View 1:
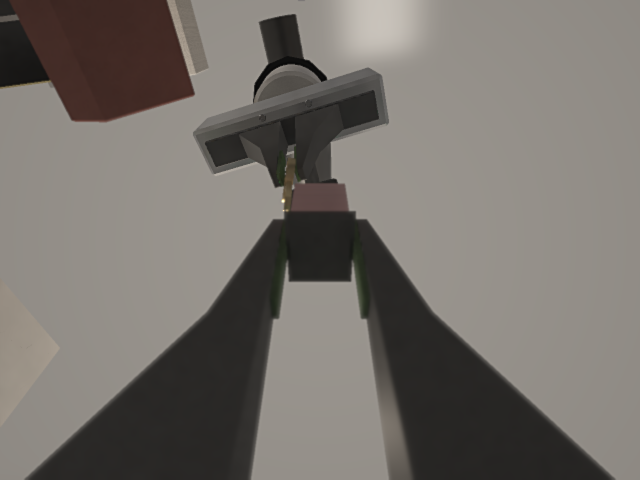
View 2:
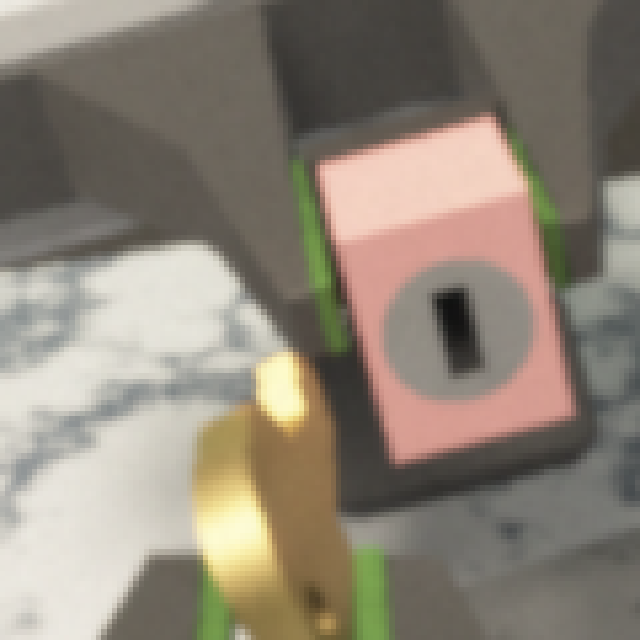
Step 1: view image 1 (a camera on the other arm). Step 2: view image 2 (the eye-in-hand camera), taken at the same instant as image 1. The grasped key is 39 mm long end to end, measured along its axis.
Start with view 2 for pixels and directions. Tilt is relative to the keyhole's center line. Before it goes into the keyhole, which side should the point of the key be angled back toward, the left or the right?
It should be angled back toward the left.
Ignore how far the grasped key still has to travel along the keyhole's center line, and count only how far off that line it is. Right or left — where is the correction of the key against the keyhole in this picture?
Right
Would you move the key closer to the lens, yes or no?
No
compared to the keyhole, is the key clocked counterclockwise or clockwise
counterclockwise
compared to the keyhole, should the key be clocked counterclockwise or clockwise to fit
clockwise
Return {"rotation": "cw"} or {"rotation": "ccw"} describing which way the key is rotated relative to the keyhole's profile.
{"rotation": "ccw"}
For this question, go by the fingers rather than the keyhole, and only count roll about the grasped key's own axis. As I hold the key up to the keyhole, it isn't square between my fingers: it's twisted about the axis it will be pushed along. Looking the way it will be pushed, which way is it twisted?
Counterclockwise
